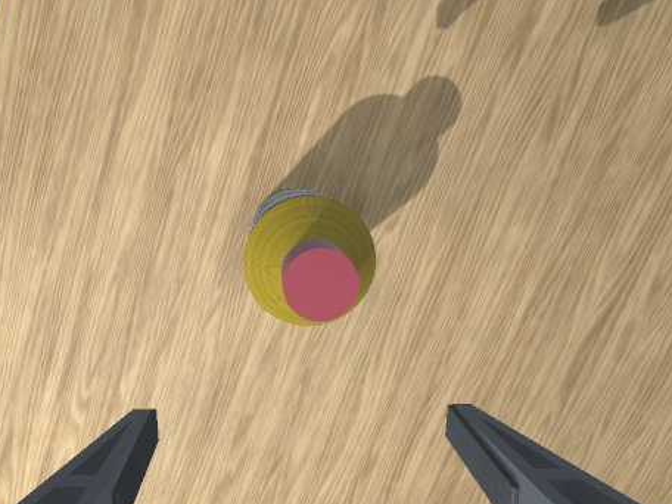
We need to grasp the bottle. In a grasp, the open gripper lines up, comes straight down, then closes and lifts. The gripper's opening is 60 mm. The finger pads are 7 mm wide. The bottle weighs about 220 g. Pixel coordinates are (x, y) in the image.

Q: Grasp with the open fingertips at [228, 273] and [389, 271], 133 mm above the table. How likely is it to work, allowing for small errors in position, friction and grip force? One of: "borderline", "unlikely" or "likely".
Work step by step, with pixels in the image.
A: Way in: clear.
The fingers overlap it by 4 mm from their tips.
Width at the pads: 27 mm
Once gripped, the pads press on it about 5° from head-on.
Weight: about 220 g
Center of mass: [302, 248], 4 mm horizontally from the middle of where it's gripped
The pads can hold that.
Answer: likely
